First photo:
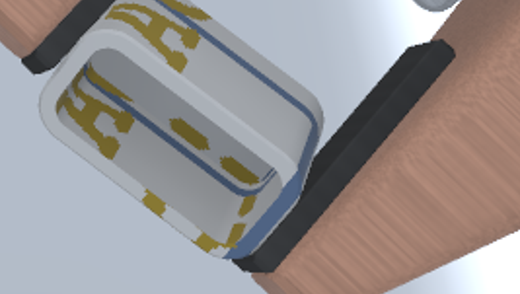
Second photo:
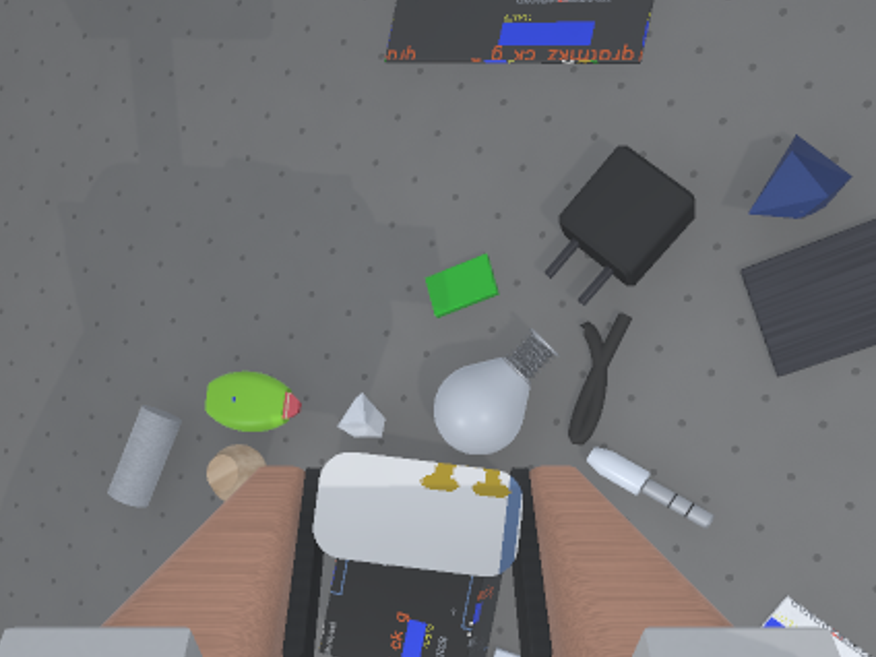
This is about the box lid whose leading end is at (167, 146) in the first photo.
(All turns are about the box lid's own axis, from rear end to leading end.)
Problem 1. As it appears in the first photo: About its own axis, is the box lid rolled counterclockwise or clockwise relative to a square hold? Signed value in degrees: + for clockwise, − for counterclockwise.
-7
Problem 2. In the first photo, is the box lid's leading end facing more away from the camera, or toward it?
toward
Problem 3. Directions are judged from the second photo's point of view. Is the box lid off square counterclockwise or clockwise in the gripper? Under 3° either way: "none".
clockwise
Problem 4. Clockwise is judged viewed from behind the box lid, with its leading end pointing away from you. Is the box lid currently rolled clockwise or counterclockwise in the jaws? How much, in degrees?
7° clockwise
